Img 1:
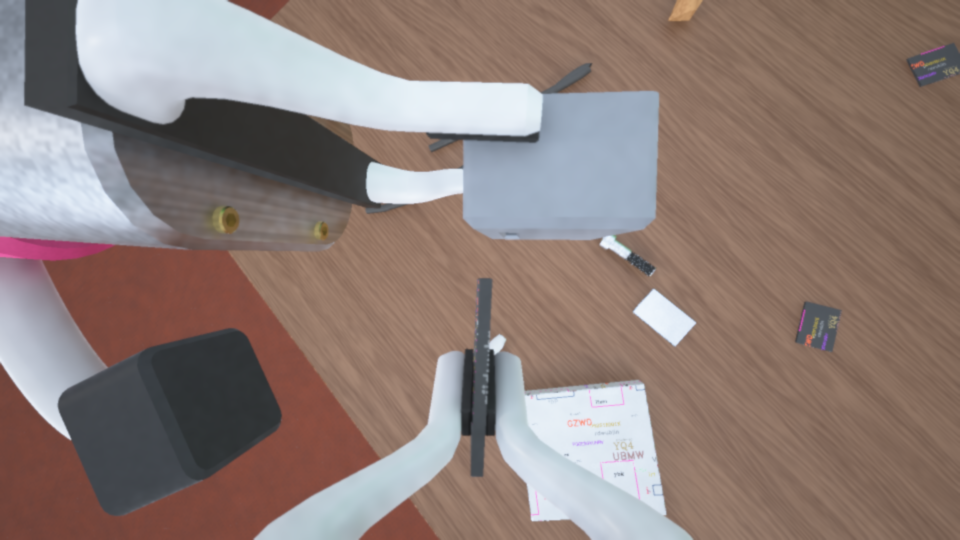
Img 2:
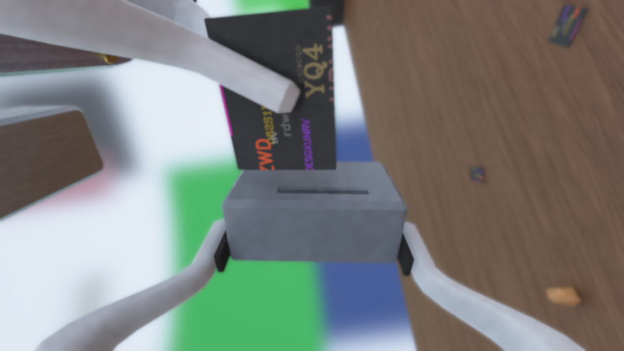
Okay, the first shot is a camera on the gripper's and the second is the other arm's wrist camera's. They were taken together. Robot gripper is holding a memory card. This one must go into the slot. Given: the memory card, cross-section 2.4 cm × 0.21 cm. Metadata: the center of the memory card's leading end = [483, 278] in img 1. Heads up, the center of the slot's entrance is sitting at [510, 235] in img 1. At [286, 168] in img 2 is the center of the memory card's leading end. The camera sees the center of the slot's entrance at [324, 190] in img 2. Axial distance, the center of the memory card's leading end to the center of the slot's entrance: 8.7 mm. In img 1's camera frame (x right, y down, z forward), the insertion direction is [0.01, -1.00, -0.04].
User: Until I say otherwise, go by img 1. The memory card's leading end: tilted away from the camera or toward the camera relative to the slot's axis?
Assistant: away

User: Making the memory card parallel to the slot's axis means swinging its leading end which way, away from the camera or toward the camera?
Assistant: toward

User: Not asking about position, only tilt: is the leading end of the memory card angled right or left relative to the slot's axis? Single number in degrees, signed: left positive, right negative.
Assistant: -1.9

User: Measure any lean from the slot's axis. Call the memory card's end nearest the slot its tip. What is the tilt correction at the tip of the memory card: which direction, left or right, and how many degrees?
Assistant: Left, 1.9°

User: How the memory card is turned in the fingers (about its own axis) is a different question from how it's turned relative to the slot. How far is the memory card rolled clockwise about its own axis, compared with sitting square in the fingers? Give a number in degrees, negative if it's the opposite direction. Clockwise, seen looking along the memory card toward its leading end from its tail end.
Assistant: +1.7

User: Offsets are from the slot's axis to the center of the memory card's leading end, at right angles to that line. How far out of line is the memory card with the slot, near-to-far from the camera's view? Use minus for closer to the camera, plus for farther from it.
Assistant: -9.1 mm

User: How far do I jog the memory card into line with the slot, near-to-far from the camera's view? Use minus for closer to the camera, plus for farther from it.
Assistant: +9.1 mm

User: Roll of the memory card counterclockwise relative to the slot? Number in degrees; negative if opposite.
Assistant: -7.0

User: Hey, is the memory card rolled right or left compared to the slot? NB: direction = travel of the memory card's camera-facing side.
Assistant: right
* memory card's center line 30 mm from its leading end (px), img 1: [476, 435]
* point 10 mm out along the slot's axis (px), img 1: [509, 282]
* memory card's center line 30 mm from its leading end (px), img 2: [268, 25]
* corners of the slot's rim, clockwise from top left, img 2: [280, 187], [368, 188], [369, 193], [278, 192]
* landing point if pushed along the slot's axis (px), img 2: [287, 199]
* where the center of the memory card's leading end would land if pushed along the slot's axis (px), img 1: [484, 233]
